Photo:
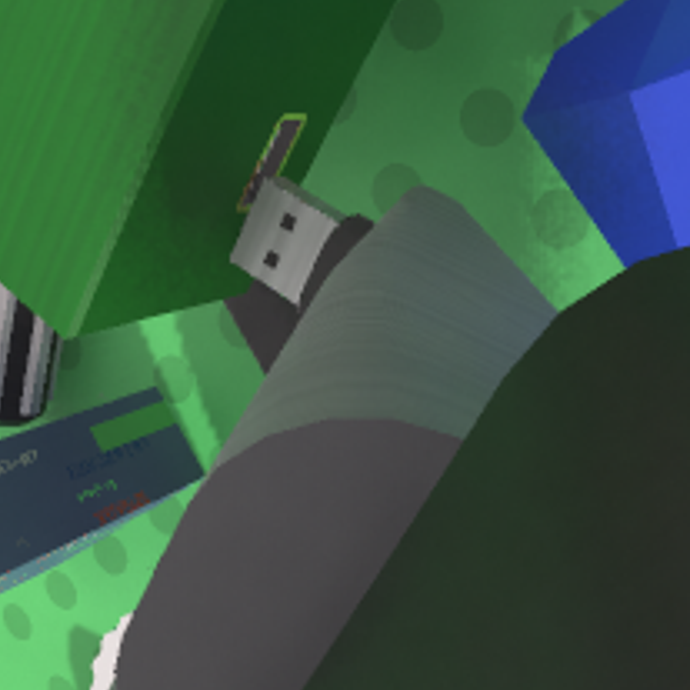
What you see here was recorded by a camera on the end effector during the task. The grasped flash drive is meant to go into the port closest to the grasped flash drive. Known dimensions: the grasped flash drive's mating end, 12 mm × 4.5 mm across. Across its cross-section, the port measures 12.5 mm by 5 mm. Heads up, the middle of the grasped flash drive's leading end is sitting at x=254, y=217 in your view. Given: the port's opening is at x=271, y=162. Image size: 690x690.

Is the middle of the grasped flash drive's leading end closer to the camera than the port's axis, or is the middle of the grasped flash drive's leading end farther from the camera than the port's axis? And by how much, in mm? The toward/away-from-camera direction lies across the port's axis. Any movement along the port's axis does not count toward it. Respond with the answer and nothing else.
Farther, 2.2 mm
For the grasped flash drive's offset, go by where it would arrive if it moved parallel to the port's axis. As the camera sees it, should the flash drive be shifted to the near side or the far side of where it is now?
the near side
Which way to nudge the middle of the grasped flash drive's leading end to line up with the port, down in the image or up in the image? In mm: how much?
Up, 6.9 mm
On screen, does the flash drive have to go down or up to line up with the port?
Up
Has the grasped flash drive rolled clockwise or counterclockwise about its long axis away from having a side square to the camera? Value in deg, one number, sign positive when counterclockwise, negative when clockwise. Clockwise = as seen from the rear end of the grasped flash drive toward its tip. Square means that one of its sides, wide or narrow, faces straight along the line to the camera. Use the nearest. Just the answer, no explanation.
+20
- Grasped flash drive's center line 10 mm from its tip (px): x=316, y=256
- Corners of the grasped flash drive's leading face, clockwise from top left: x=263, y=176, x=281, y=174, x=246, y=256, x=227, y=259
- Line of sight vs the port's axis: 64°
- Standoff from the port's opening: 1.4 mm
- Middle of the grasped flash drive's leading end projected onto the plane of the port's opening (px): x=246, y=211
